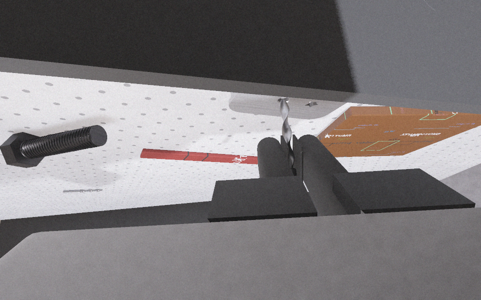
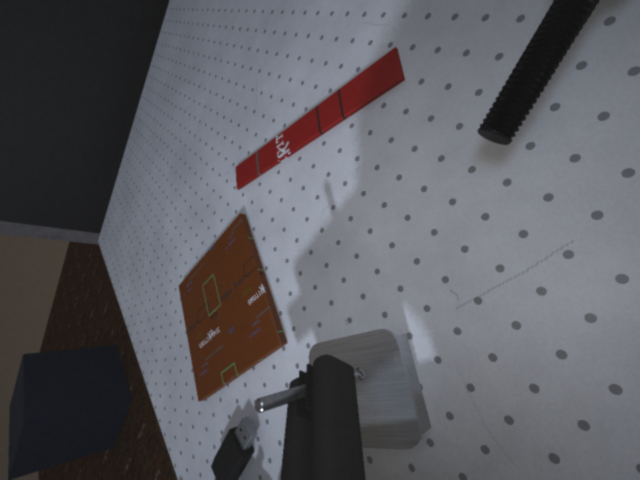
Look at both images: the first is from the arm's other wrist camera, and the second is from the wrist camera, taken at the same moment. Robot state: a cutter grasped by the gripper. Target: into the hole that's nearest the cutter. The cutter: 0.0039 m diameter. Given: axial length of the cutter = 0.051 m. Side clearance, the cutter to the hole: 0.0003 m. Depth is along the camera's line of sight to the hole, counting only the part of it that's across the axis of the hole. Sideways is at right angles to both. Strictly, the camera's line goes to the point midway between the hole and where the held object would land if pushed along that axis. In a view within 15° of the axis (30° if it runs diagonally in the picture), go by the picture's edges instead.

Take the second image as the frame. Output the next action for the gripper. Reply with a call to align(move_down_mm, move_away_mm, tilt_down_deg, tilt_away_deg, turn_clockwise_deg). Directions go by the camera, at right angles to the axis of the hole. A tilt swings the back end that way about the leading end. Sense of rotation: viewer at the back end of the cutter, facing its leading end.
align(0.2, 0.0, 0, 0, 0)
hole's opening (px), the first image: (283, 100)
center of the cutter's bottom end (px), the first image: (283, 101)
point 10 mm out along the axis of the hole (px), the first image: (286, 123)
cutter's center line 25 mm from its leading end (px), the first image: (289, 161)
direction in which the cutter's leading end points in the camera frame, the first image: [-0.05, -0.96, 0.28]
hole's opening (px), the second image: (360, 373)
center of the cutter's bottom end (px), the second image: (359, 373)
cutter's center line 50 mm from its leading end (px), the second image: (260, 405)
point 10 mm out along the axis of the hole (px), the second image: (345, 378)
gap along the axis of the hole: 0.2 mm
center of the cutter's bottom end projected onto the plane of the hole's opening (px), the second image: (359, 373)
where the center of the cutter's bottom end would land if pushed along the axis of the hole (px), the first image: (283, 100)
